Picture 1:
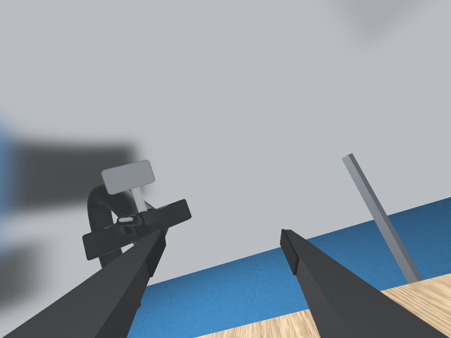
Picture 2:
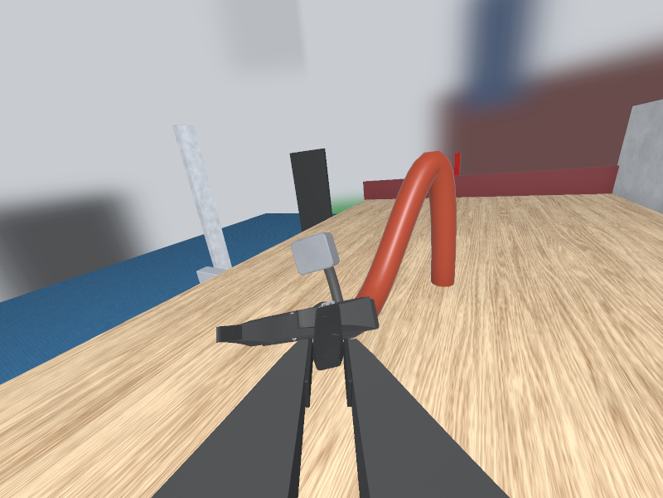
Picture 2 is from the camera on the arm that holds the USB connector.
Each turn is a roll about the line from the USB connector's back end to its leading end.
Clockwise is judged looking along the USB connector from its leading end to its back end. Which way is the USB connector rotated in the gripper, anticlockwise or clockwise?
Clockwise
